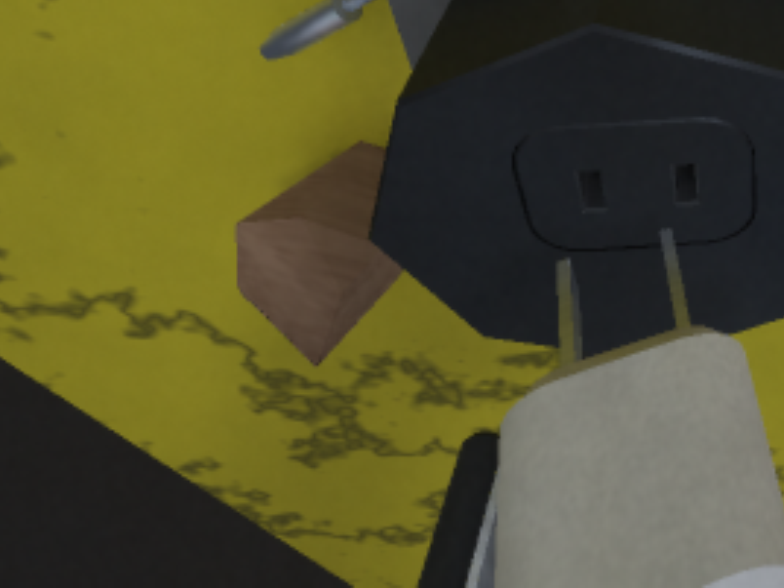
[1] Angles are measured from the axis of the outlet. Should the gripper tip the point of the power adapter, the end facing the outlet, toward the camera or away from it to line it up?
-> Toward the camera
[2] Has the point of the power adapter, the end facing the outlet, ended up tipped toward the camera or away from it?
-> Away from it
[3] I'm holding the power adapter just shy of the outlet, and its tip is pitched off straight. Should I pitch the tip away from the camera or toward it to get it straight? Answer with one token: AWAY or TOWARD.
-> TOWARD
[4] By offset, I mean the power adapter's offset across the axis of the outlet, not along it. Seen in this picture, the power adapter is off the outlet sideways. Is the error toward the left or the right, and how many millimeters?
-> Toward the left, 1.5 mm
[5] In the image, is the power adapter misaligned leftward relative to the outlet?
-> Yes
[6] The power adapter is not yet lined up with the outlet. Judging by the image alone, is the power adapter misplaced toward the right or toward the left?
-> Toward the left
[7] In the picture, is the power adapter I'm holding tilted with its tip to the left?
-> Yes
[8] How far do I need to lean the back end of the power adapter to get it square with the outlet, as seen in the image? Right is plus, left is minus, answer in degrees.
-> -13°
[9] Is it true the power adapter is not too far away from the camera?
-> No
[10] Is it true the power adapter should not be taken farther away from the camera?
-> Yes
